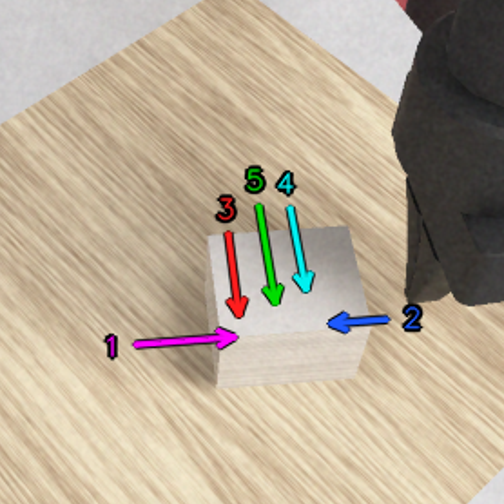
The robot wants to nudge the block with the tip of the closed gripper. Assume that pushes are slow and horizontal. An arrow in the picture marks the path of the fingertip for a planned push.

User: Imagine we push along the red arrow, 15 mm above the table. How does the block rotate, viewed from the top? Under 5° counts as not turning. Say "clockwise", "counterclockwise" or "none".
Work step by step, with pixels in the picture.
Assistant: The push goes from (228, 233) to (238, 314).
In the picture, it goes mostly down.
The center of mass is at (281, 308). Projected to the push's height, it's at (279, 320).
The push's line passes left of the center of mass.
Pushing down, left of the center of mass, turns it counterclockwise.
Answer: counterclockwise
